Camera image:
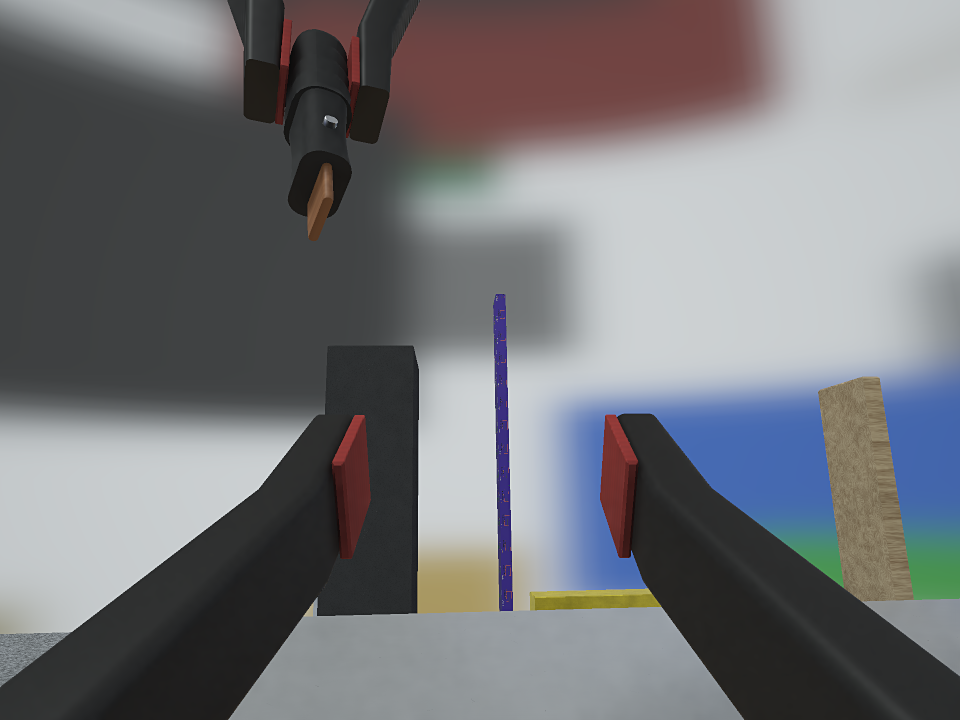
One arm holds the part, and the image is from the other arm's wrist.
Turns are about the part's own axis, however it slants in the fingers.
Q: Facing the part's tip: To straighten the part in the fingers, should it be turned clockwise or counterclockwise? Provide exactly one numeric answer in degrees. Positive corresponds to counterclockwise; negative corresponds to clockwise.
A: 9
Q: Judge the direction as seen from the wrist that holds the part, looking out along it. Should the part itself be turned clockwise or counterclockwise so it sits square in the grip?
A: clockwise
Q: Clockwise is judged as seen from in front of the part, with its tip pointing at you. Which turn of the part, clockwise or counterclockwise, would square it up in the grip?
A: counterclockwise
